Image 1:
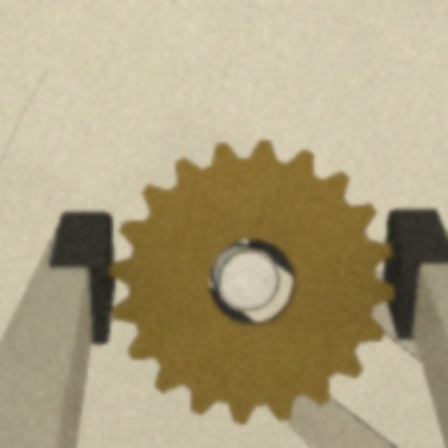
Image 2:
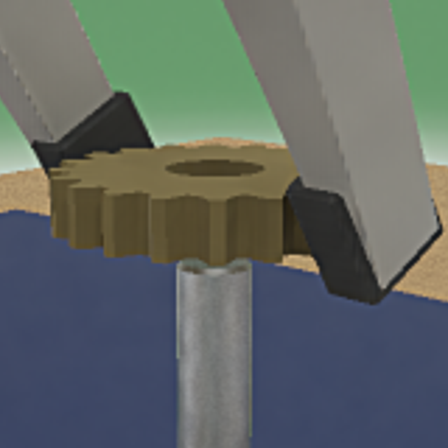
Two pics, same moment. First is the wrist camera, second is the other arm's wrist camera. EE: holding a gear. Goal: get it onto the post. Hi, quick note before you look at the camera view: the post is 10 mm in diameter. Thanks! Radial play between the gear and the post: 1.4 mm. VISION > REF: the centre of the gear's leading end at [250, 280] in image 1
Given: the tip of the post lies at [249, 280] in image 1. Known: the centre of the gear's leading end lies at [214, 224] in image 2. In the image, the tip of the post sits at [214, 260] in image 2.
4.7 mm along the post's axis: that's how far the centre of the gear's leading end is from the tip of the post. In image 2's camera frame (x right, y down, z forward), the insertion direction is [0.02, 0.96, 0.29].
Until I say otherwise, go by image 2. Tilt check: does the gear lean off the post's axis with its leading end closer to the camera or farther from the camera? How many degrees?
0°
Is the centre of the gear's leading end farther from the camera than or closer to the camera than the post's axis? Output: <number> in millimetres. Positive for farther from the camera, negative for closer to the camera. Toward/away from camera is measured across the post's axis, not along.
0.1
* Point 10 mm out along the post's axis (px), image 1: [251, 282]
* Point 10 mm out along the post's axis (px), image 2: [213, 185]
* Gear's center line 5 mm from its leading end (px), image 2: [214, 186]
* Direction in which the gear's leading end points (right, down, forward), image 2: [0.01, 0.96, 0.30]
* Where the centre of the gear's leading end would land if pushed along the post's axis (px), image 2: [215, 260]
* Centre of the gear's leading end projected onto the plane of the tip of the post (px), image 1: [248, 279]
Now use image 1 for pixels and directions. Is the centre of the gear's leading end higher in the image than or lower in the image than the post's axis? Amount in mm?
0.1 mm higher
